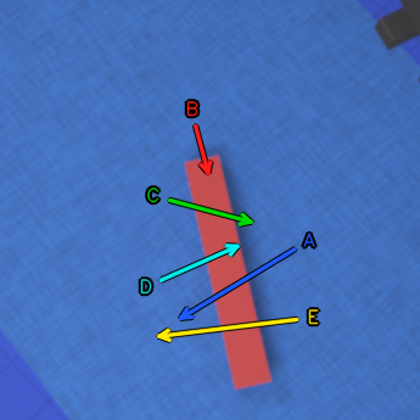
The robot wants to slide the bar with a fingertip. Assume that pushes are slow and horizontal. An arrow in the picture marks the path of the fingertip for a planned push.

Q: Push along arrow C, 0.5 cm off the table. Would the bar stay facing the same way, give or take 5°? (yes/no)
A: no
